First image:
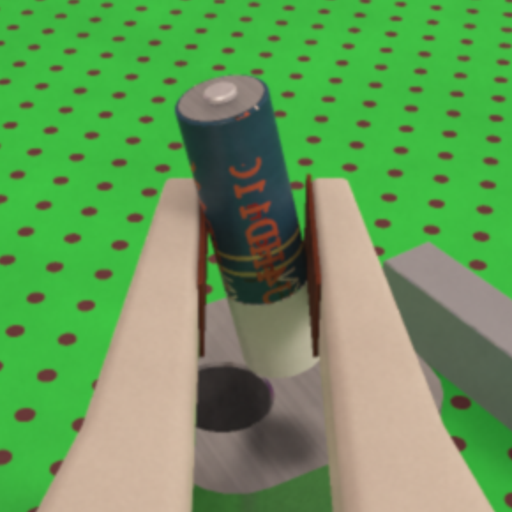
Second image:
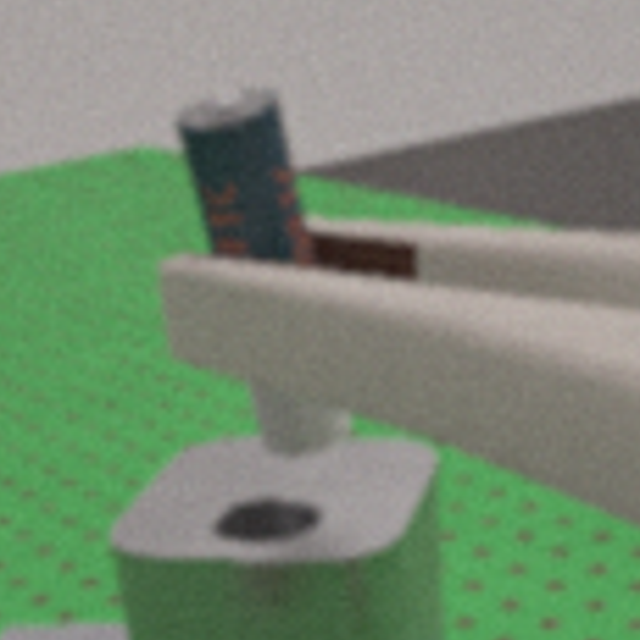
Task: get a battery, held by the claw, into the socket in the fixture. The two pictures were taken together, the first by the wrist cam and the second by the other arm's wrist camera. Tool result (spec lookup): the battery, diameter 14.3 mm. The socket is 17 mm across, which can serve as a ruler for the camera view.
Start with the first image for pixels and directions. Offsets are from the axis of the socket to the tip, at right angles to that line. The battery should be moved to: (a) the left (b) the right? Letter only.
a
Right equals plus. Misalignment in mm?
10.6 mm
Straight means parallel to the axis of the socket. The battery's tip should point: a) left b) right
a
